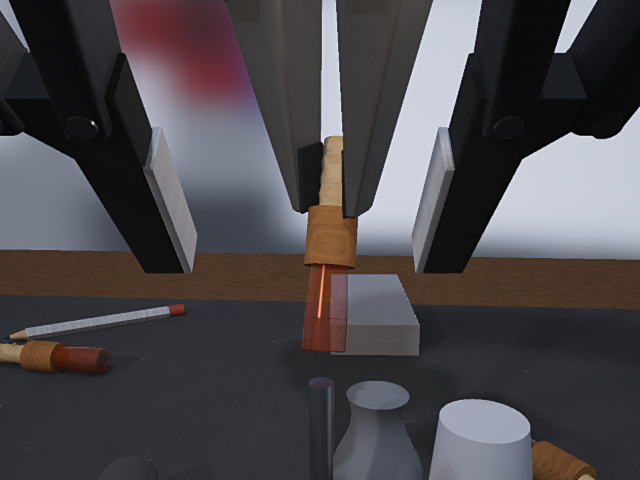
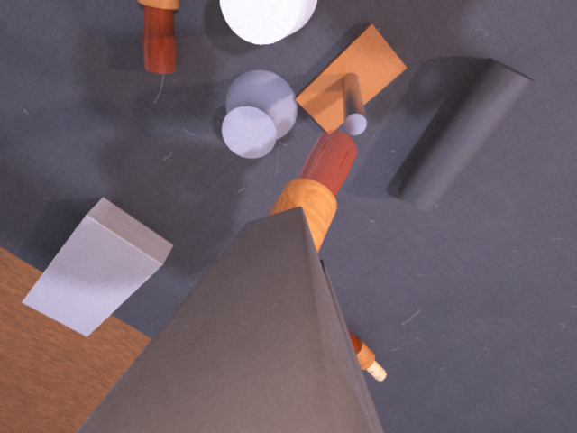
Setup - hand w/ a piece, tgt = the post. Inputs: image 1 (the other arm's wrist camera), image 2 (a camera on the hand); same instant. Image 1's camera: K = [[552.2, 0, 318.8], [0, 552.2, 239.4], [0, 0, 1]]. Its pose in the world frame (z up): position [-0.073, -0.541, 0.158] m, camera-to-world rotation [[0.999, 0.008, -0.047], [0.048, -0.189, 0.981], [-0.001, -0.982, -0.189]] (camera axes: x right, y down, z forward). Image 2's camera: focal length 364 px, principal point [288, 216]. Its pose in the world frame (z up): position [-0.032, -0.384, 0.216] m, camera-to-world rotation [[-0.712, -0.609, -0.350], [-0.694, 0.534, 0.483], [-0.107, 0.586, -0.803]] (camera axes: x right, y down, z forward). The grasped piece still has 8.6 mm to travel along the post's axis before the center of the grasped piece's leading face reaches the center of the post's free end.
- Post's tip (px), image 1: [321, 382]
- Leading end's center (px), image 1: [323, 350]
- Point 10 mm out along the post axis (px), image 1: [321, 357]
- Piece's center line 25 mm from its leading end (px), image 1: [328, 285]
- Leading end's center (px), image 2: [336, 147]
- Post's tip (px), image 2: [355, 124]
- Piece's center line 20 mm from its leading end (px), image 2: [321, 178]
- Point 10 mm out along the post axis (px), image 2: [356, 134]
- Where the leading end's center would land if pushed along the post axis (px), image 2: [336, 138]
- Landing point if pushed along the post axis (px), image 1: [323, 371]
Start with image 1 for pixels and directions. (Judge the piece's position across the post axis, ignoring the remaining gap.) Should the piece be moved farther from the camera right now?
No
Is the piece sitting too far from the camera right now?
Yes
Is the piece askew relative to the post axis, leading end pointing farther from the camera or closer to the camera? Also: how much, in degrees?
20° closer
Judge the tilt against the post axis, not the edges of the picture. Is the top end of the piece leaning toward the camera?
No
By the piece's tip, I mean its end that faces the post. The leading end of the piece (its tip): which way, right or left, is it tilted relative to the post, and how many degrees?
Left, 4°
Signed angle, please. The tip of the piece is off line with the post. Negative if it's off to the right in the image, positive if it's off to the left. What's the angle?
4°
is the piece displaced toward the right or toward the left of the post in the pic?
toward the right
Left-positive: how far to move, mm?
0.8 mm
